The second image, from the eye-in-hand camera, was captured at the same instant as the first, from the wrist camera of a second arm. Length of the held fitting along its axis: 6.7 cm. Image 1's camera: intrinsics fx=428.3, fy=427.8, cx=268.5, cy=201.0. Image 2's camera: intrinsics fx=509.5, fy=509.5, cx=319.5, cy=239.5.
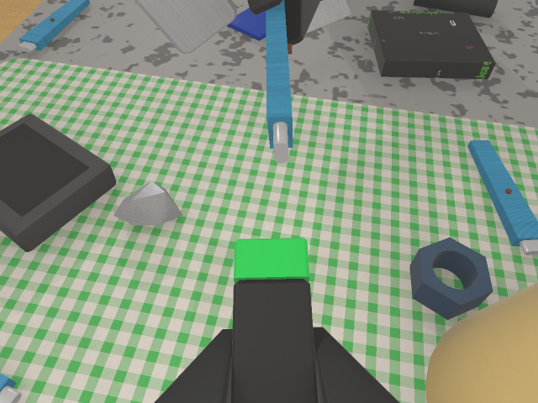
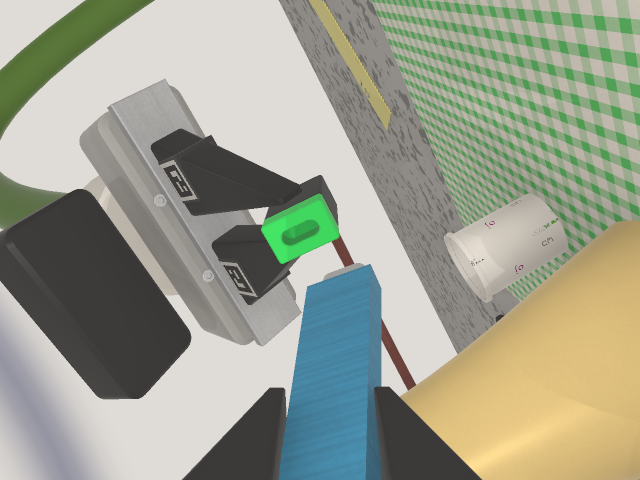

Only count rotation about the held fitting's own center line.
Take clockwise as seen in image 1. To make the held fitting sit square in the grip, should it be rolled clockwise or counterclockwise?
Counterclockwise
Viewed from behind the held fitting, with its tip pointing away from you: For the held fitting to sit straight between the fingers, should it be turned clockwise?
Yes
